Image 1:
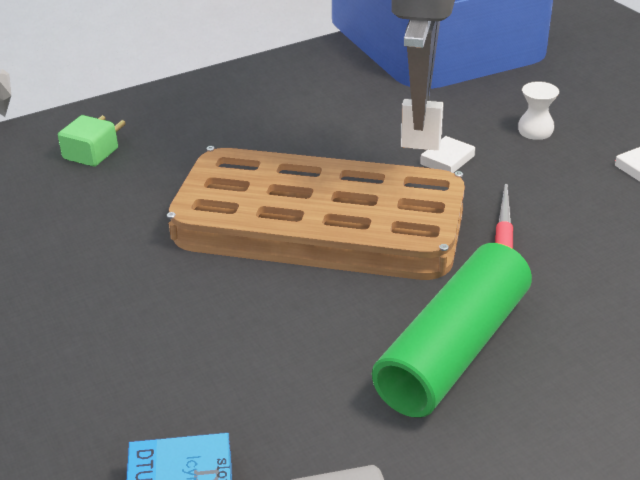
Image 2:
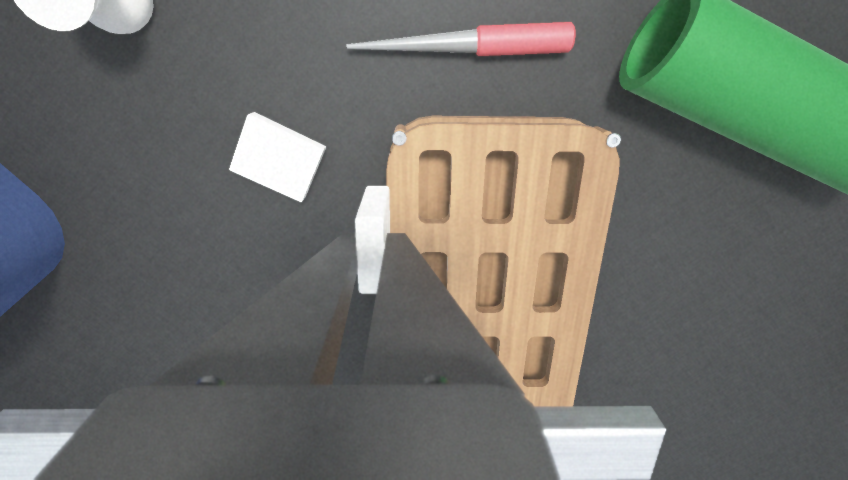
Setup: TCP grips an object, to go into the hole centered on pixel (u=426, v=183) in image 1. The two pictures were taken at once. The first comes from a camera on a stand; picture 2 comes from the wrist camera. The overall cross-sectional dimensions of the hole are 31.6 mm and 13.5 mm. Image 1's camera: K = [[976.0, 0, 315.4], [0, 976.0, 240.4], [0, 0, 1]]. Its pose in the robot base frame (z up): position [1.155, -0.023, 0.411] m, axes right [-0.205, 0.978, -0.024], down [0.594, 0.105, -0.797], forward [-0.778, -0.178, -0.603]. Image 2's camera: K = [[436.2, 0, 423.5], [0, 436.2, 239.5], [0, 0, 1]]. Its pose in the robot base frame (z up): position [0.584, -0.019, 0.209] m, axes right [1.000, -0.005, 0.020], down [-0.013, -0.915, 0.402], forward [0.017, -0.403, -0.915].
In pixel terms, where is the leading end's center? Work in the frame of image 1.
(420, 145)
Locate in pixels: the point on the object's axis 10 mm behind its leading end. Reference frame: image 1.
(421, 133)
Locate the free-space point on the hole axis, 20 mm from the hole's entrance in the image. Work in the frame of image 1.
(427, 159)
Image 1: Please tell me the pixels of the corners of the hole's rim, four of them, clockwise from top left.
(405, 175), (450, 180), (448, 191), (402, 186)
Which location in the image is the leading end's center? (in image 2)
(378, 219)
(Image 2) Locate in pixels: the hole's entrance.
(434, 188)
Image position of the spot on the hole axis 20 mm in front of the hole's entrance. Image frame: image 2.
(437, 203)
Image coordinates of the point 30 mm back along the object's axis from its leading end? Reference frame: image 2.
(371, 252)
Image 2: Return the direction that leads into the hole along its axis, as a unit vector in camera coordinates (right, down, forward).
[-0.02, -0.40, 0.92]
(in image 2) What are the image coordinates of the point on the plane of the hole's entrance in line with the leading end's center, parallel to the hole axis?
(381, 205)
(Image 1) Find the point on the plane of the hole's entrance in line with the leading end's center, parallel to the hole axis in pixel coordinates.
(419, 165)
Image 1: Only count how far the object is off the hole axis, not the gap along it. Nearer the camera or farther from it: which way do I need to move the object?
Nearer the camera.
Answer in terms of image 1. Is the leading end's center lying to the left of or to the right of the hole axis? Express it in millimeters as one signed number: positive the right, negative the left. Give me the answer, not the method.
-5.3
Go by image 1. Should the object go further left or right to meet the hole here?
right
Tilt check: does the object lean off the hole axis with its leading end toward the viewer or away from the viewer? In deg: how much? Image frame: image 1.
0°
